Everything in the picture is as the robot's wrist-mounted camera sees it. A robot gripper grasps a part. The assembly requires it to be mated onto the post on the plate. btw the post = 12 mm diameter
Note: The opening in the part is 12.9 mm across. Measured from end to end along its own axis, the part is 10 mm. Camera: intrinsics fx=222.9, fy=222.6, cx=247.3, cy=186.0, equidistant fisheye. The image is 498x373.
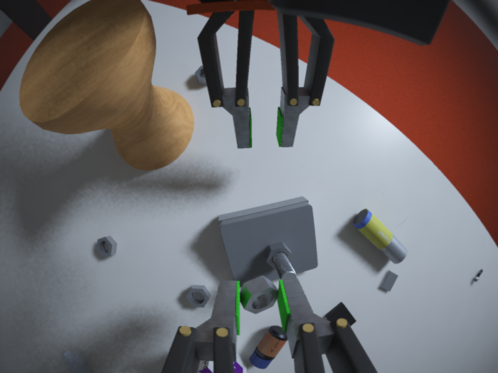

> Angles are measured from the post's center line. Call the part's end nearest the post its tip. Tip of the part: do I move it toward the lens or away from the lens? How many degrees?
Away from the lens, 15.7°

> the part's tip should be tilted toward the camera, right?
no

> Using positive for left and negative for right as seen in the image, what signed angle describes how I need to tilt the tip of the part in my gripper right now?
-13.4°

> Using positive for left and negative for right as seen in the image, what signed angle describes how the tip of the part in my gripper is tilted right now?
13.4°

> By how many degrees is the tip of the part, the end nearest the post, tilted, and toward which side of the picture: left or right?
13.4° to the left

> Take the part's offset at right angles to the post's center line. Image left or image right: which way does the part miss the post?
Image left

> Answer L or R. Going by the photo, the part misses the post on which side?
L

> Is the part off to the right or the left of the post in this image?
The left

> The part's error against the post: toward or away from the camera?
Toward

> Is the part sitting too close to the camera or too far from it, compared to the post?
Too close
